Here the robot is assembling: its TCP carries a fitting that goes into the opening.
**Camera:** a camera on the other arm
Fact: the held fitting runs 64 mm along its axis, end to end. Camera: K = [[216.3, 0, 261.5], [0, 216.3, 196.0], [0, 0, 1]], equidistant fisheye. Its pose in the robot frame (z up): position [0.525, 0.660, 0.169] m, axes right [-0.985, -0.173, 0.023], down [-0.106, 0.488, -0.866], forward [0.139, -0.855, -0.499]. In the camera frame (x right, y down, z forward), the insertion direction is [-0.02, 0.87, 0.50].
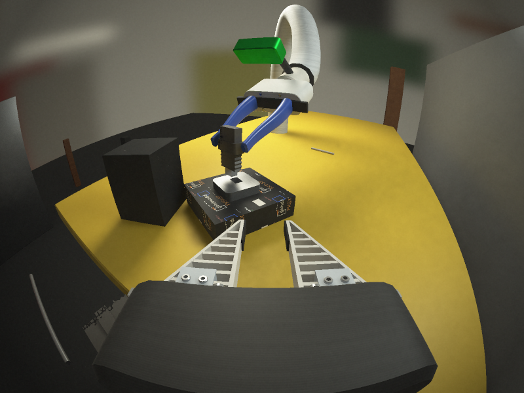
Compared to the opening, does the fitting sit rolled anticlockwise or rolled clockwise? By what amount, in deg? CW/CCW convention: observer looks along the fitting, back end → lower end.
Can't tell exactly from this view: somewhere between 24° clockwise and 18° anticlockwise. I'd look again from closer, or from another side.
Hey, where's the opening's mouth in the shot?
(236, 180)
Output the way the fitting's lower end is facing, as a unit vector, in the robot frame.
[0.00, 0.05, -1.00]
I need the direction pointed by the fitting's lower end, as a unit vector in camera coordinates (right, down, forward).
[-0.04, 0.89, 0.46]
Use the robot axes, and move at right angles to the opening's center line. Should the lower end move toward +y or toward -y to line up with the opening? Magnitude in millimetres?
Unclear from this view: probably between 7.0 mm -y and 4.0 mm +y. A closer look or another angle would help.
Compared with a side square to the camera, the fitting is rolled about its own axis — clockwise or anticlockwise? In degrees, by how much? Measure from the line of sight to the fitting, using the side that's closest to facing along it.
Hard to tell from this view: somewhere between 11° anticlockwise and 53° anticlockwise. A closer look or another angle would help.
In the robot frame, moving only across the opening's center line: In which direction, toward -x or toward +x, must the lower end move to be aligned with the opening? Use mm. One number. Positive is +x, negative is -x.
-6.3
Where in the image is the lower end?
(231, 174)
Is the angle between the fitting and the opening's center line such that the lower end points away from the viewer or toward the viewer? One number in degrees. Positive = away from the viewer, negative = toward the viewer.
-3
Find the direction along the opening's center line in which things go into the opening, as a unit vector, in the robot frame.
[0.00, 0.00, -1.00]
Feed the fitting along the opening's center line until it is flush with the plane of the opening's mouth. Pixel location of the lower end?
(231, 180)
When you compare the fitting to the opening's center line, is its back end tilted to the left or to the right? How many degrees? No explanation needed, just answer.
1° right
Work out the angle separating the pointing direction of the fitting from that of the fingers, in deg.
66
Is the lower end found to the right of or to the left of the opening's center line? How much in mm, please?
6.4 mm left
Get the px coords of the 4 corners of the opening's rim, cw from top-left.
(229, 178), (236, 176), (243, 181), (235, 183)
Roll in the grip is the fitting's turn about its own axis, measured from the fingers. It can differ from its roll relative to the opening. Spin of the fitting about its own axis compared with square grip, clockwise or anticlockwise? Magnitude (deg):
Can't tell exactly from this view: somewhere between 33° clockwise and 9° anticlockwise. A closer look or another angle would help.
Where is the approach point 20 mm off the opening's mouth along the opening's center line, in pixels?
(235, 166)
